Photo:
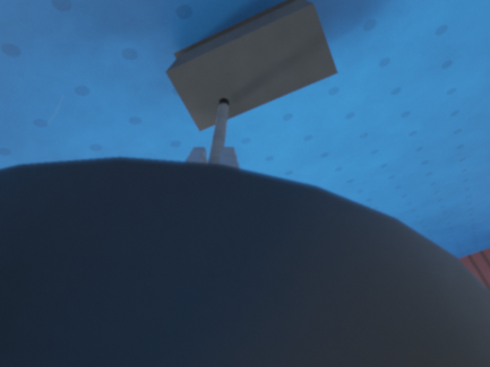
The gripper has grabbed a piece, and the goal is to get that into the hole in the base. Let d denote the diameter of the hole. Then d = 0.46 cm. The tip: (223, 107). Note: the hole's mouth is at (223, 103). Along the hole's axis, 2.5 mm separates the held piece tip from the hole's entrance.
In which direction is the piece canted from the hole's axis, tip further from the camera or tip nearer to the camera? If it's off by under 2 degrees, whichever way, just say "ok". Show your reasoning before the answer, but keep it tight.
If it were straight, the piece would be seen about 22° from end-on
It's seen about 22° from end-on
Its tail end leans 22 - 22 = 0°
Answer: ok
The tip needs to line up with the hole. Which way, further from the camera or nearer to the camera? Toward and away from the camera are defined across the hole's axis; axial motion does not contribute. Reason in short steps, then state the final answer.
Tip at (223, 107), hole at (223, 103)
Gap along the axis ≈ 2.5 mm
Pushed straight in, it lands at (223, 105)
Its miss has a component of 2.6 px further from the camera
Scale that way ≈ 2.24 px/mm
Offset = 2.6 / 2.24 = 1.2 mm
Answer: nearer
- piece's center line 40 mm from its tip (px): (215, 158)
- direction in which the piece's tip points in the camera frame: [-0.01, -0.40, 0.92]
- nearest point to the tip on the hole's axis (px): (223, 105)
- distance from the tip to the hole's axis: 1.2 mm
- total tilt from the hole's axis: 0 degrees
